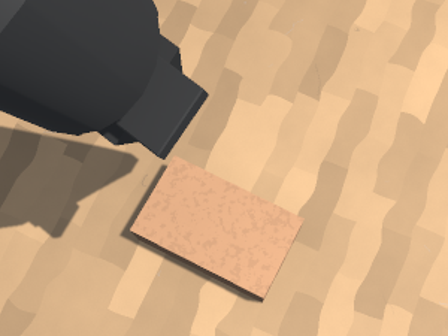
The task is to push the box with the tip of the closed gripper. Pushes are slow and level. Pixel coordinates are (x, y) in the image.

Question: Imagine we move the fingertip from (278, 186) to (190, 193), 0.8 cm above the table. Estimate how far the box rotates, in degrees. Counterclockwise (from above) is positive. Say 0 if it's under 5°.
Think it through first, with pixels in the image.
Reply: In the image, it goes mostly left.
The center of mass is at (218, 229).
The push's line passes above the center of mass.
Pushing left, above the center of mass, turns it counterclockwise.
Answer: 18
